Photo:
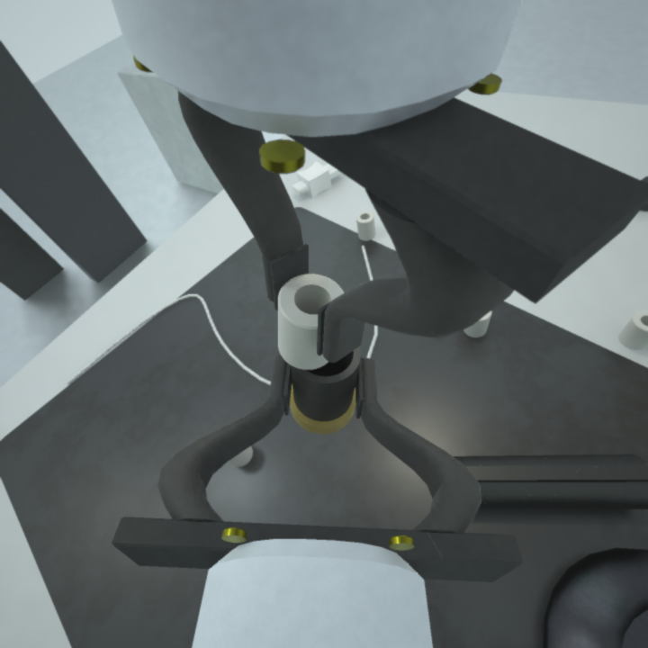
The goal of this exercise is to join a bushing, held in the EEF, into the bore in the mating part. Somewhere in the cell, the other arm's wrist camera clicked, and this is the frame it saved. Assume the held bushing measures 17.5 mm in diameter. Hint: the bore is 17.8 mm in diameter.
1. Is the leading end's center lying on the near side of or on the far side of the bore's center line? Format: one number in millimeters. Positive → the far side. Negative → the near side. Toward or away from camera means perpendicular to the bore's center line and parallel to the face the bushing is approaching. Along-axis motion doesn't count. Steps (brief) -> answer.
Leading end at (306, 343), bore at (325, 351)
Gap along the axis ≈ 4.4 mm
Pushed straight in, it lands at (307, 351)
Its miss has a component of 0.2 px to the near side
Scale that way ≈ 2.68 px/mm
Offset = 0.2 / 2.68 = 0.1 mm
Final answer: -0.1
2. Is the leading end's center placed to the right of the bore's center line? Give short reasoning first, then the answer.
Leading end at (306, 343), bore at (325, 351)
Gap along the axis ≈ 4.4 mm
Pushed straight in, it lands at (307, 351)
Its miss has a component of 18.3 px left
Scale that way ≈ 3.19 px/mm
Offset = 18.3 / 3.19 = 5.7 mm
Final answer: No
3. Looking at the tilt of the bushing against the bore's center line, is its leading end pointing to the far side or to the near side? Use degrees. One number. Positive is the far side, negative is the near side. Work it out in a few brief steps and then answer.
Leading end at (306, 343)
20 mm back along its center line: (311, 305)
If it were straight, that would be at (306, 300)
The difference has a component of 4.8 px to the near side
At about 2.92 px/mm, that's 4.8 / 2.92 = 1.6 mm
Its back end leans asin(1.6 / 20) = 5° that way, so its leading end points to the far side
Final answer: 5
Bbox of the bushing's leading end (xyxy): [278, 319, 335, 369]
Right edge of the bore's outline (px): (353, 352)
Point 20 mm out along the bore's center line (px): (327, 311)
